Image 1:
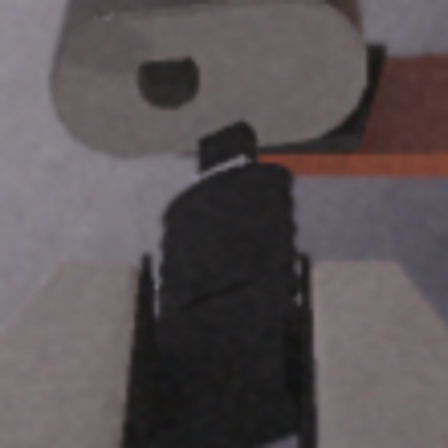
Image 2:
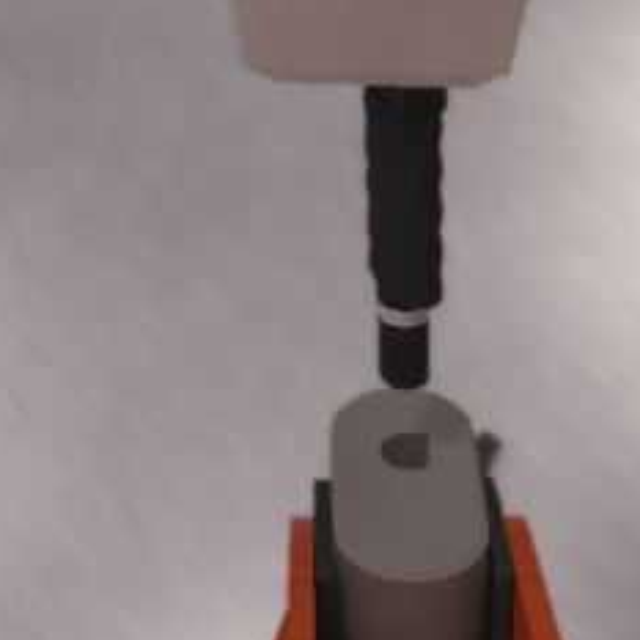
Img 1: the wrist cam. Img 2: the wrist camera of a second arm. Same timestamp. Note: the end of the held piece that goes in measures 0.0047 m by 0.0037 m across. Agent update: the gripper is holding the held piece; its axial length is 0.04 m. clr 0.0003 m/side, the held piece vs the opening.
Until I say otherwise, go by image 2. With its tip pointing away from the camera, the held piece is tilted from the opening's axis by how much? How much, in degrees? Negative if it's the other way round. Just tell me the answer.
1
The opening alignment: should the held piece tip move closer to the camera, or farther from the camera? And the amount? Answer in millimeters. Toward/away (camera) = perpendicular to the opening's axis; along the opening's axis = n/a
Farther, 5.1 mm
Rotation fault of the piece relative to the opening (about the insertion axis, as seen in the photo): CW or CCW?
CCW
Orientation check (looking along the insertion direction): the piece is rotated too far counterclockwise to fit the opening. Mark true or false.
True
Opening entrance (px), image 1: (167, 79)
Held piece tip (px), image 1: (227, 142)
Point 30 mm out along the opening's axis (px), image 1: (150, 248)
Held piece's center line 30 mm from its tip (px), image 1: (226, 349)
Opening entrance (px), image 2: (410, 450)
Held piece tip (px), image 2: (406, 373)
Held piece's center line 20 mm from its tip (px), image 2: (403, 160)
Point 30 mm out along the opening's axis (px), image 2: (417, 149)
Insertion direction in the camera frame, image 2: [0.02, 0.87, 0.49]
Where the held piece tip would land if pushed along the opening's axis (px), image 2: (404, 486)
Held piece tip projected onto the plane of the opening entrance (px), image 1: (230, 82)
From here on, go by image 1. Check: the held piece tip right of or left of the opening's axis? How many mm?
Right, 5.1 mm
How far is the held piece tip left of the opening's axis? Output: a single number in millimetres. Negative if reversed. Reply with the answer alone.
-5.1
